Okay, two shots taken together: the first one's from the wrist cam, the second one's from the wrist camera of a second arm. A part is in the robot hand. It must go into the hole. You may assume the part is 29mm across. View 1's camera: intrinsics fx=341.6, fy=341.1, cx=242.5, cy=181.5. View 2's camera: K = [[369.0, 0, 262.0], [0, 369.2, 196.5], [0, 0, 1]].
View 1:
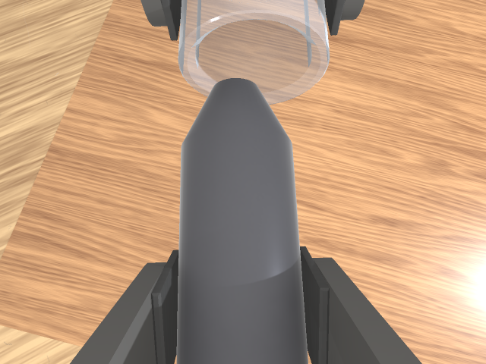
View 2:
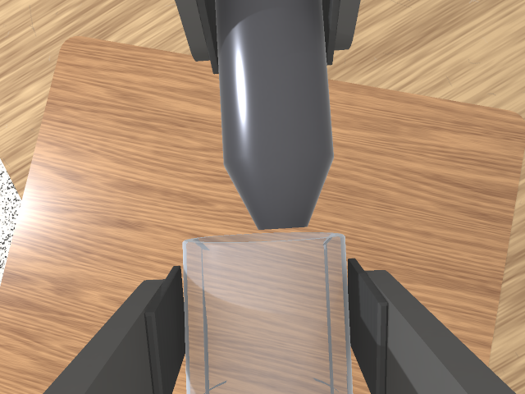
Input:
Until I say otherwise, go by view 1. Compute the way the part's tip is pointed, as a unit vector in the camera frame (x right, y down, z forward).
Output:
[-0.03, -0.96, 0.27]

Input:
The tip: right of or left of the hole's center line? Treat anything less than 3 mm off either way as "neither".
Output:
left

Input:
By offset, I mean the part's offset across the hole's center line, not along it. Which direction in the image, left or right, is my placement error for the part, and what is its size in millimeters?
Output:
Left, 4.9 mm

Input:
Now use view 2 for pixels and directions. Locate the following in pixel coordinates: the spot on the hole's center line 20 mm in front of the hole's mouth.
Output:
(260, 154)

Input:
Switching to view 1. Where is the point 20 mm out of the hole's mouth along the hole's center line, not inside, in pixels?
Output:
(254, 140)

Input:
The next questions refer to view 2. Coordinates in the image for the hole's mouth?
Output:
(263, 236)

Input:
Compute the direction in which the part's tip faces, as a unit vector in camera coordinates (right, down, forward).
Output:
[0.06, 0.99, -0.08]

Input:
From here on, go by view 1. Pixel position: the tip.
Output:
(235, 91)

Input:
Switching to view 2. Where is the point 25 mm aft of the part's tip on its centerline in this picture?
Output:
(276, 134)

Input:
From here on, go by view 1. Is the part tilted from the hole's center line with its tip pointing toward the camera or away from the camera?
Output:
toward

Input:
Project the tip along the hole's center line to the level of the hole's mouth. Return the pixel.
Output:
(235, 86)

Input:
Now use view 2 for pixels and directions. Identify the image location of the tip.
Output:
(282, 228)

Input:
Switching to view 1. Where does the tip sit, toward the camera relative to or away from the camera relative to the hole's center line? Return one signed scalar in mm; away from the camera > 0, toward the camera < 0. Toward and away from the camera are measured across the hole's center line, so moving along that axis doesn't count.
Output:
7.7

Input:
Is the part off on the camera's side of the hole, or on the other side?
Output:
the other side

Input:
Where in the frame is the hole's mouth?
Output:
(253, 68)

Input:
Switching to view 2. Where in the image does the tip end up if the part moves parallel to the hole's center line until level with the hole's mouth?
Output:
(283, 234)

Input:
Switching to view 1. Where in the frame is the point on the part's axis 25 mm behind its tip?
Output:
(237, 177)
